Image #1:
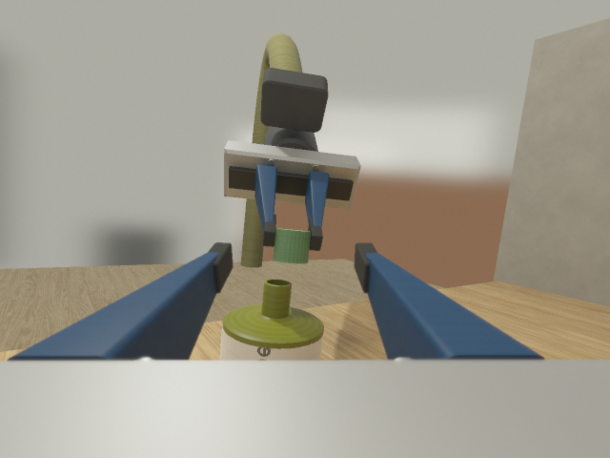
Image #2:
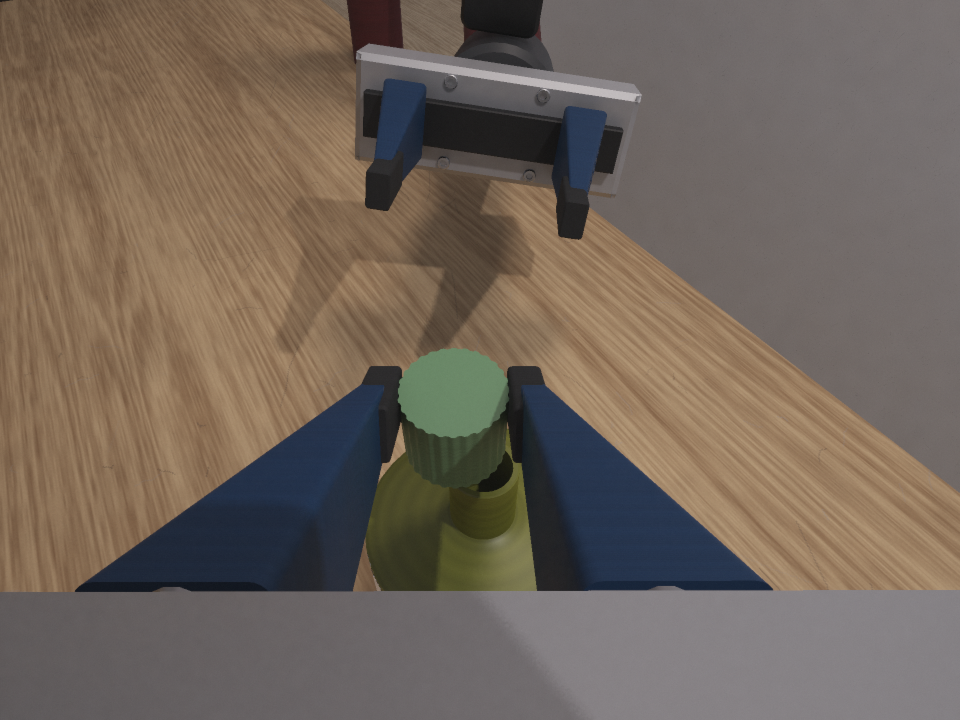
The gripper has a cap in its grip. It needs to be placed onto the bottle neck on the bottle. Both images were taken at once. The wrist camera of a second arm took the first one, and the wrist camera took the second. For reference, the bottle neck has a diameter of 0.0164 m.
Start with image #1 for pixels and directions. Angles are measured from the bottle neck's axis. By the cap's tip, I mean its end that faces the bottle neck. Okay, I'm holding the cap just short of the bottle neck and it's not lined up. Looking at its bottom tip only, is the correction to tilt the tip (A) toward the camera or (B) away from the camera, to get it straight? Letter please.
B
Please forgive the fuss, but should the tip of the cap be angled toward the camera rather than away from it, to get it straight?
No
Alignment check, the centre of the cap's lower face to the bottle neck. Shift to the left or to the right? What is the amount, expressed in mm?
Left, 6.0 mm
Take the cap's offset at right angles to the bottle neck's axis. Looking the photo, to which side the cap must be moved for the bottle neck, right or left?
Left
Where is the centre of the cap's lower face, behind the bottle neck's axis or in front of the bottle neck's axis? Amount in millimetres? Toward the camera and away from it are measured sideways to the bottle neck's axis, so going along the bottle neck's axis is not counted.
Behind, 3.2 mm
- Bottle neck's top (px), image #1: (278, 282)
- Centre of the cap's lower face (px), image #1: (290, 261)
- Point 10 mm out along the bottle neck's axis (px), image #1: (279, 265)
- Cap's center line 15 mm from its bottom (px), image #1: (292, 236)
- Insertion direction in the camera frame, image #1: [-0.10, 0.99, 0.11]
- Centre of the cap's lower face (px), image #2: (455, 443)
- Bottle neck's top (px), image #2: (483, 466)
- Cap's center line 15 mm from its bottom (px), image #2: (454, 401)
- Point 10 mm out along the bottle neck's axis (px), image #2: (484, 440)
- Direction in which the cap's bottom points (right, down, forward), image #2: [-0.01, 0.64, 0.77]
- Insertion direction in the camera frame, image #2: [-0.01, 0.69, 0.72]
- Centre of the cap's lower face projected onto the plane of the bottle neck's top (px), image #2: (456, 477)
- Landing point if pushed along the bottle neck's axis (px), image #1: (288, 282)
